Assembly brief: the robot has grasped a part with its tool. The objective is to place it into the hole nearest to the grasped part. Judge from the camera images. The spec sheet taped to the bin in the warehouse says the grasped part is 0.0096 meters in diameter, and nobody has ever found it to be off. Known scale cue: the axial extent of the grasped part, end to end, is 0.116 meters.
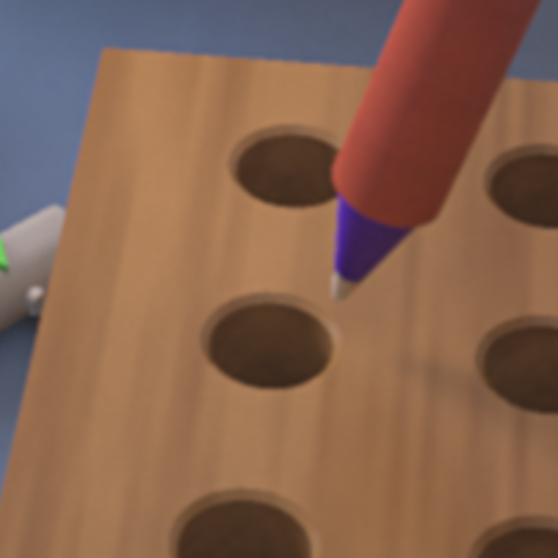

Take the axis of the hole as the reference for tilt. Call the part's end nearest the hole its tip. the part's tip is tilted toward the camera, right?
yes

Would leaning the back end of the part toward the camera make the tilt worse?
No

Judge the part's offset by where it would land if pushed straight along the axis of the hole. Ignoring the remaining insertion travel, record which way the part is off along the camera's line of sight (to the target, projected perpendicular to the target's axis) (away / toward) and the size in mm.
Away, 1.8 mm

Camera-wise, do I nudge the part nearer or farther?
nearer

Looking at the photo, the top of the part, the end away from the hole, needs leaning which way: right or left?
left

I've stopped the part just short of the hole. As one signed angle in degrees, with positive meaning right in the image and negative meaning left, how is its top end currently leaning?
16°

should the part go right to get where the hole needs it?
no
